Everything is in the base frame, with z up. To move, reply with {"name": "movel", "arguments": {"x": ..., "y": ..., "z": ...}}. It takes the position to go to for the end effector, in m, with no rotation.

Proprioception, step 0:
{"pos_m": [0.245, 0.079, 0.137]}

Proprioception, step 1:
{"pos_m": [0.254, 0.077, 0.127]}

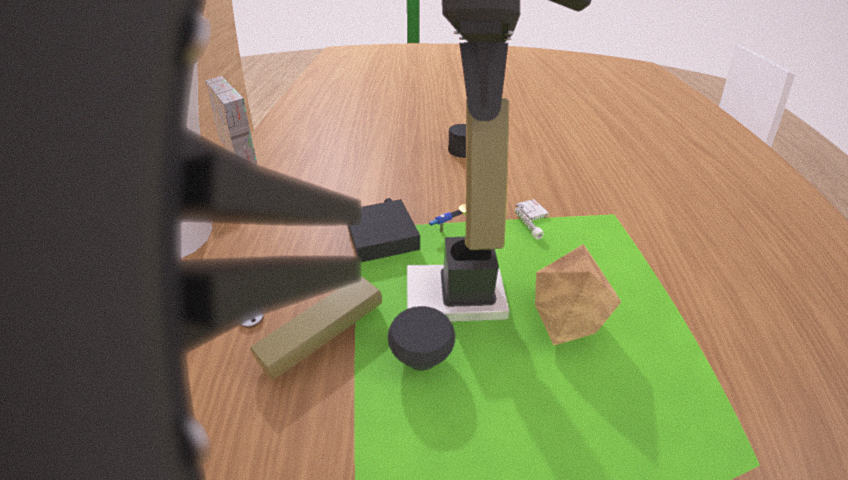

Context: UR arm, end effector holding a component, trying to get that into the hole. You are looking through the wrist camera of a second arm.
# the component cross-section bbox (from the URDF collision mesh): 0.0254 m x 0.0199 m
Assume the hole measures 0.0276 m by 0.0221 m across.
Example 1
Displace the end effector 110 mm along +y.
{"name": "movel", "arguments": {"x": 0.254, "y": 0.187, "z": 0.127}}
